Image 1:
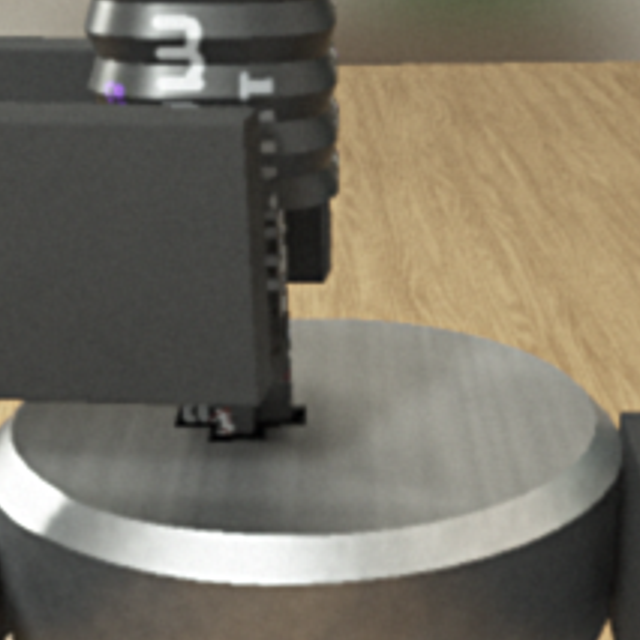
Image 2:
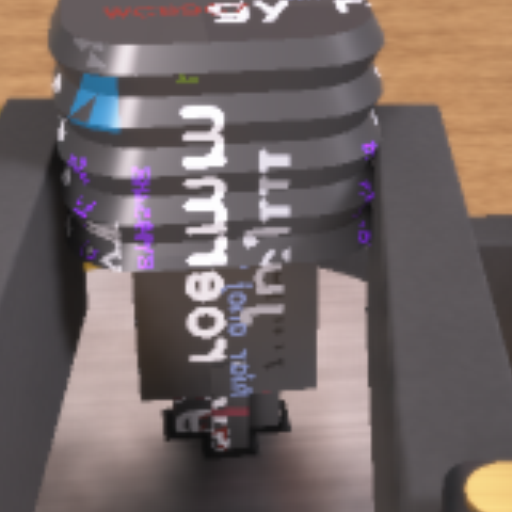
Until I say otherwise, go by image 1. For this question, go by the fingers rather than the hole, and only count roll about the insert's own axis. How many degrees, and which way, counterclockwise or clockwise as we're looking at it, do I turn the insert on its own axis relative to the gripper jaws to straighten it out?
8 degrees clockwise

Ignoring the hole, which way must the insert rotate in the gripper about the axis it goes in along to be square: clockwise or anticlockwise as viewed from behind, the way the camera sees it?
clockwise
